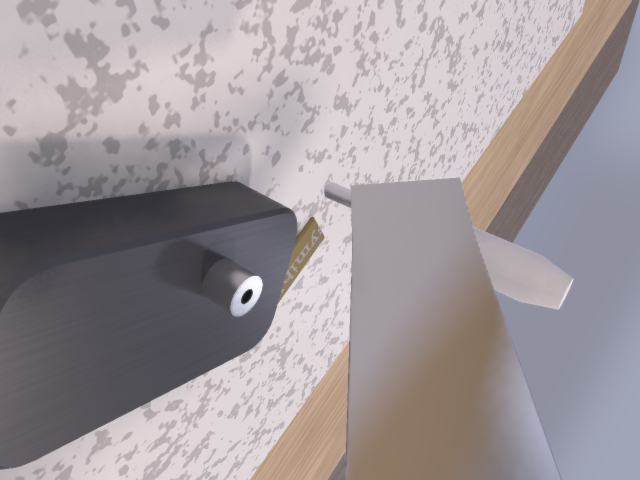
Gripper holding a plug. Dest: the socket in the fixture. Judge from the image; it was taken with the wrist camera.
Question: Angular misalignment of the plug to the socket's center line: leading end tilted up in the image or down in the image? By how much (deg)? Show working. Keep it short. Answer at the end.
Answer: Leading end at [327, 188]
50 mm back along its center line: [529, 278]
If it were straight, that would be at [526, 284]
The difference has a component of 6.8 px up in the image
At about 5.0 px/mm, that's 6.8 / 5.0 = 1.4 mm
Its rear end leans asin(1.4 / 50) = 2° that way, so its leading end points down in the image
Final answer: 2 deg down
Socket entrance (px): [246, 296]
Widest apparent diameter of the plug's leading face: 12 px
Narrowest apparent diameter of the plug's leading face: 6 px
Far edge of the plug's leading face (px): [329, 190]
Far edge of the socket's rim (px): [251, 297]
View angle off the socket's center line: 60 deg
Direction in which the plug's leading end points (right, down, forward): [-0.80, -0.40, 0.45]
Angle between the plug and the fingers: 54 deg
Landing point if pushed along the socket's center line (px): [312, 181]
